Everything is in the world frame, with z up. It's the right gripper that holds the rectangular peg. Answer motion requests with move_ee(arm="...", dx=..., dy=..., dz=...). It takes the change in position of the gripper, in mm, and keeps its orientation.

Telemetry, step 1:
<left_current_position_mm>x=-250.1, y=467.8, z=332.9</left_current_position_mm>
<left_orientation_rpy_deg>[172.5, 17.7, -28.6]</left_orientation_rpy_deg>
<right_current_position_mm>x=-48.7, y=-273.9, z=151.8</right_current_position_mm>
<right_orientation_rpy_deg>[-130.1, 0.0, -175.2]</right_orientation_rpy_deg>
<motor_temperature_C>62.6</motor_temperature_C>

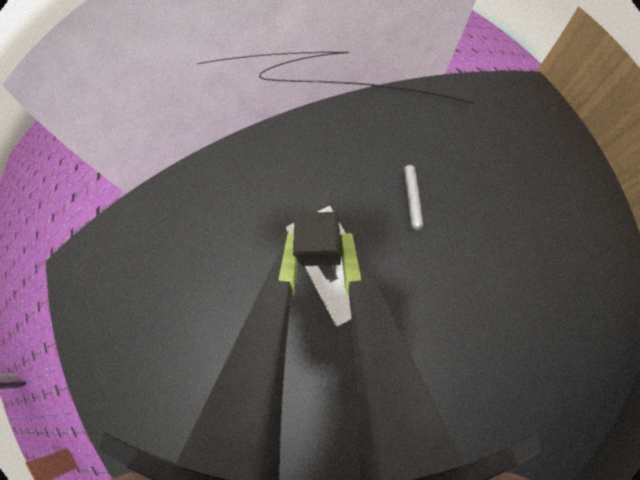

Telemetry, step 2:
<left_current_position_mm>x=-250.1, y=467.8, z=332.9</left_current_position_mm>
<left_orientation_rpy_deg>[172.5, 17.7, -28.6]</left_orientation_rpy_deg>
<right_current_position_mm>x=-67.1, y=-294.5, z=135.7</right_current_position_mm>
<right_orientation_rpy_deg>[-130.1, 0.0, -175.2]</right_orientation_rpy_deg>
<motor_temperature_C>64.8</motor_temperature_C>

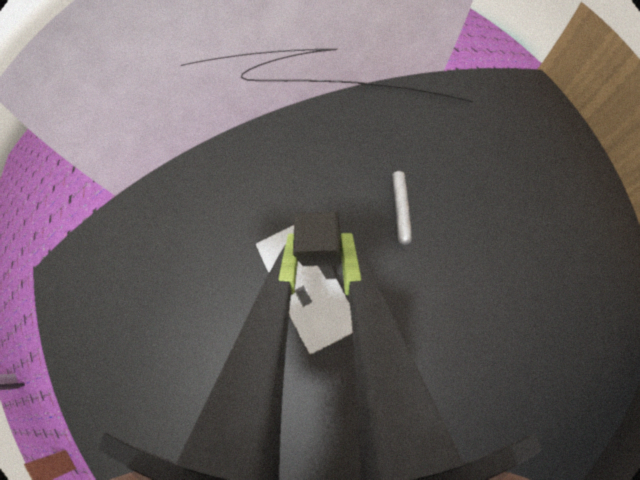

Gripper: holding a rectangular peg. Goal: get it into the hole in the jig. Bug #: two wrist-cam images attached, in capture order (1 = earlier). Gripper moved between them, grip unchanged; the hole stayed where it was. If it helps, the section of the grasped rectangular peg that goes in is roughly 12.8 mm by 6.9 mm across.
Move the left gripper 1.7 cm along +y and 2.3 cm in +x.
move_ee(arm="left", dx=23.0, dy=17.0, dz=0.0)

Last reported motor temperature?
64.8 C
